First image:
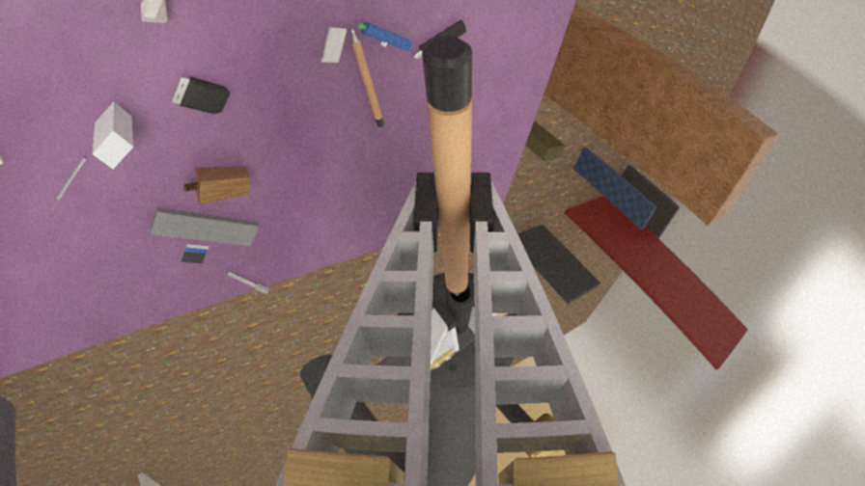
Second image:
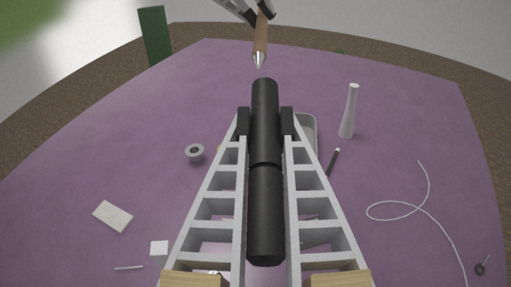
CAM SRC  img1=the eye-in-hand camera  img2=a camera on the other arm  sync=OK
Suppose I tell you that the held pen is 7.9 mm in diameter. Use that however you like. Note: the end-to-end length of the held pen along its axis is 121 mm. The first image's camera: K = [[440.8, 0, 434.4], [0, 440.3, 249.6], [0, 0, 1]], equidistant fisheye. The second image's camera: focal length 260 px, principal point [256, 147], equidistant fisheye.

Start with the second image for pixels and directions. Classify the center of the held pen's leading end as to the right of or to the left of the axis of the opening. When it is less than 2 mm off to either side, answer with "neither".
left
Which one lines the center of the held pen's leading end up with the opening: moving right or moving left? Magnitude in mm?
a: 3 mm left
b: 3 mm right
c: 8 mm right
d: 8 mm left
b
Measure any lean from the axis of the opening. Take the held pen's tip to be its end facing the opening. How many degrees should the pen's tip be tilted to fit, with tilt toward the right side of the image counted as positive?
2°
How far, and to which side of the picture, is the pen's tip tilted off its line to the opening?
2° to the left
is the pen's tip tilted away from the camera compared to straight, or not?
no
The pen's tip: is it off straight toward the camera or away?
Toward, by 4°.
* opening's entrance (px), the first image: [460, 292]
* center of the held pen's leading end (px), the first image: [457, 293]
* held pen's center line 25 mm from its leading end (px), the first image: [456, 271]
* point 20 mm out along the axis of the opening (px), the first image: [461, 280]
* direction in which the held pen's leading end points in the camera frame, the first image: [0.06, 0.40, 0.91]
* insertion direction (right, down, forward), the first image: [0.04, 0.33, 0.94]
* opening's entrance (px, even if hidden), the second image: [264, 86]
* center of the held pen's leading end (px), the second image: [258, 69]
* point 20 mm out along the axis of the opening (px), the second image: [264, 62]
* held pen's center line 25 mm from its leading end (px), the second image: [260, 46]
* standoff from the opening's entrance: 11 mm
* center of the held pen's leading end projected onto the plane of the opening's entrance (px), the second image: [257, 84]
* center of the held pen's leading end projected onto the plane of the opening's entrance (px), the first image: [456, 300]
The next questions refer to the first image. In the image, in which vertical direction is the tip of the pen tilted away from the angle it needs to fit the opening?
Down
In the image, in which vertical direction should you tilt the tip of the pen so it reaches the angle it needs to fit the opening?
Up
